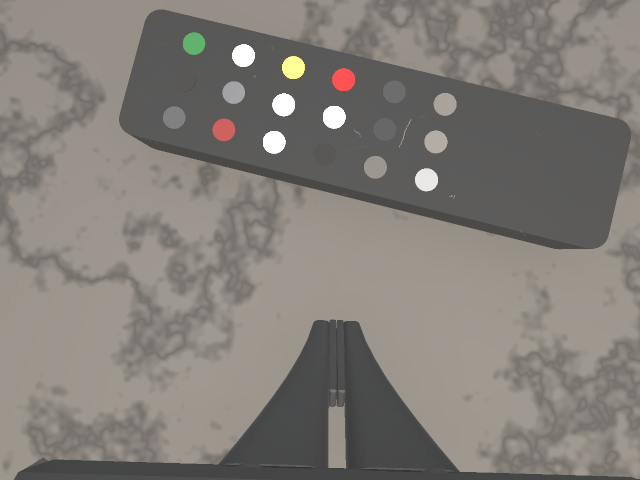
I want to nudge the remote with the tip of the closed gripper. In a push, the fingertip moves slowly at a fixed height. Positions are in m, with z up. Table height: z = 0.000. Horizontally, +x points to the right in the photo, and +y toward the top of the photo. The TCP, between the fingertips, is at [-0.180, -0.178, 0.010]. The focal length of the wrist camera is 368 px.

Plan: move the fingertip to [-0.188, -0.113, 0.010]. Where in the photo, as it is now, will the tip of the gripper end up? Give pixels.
[312, 126]

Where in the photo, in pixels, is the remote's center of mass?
[368, 135]

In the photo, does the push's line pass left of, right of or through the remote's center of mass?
Left of it

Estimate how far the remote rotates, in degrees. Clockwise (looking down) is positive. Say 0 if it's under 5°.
16

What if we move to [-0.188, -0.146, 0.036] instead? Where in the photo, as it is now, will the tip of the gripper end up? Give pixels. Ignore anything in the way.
[305, 220]
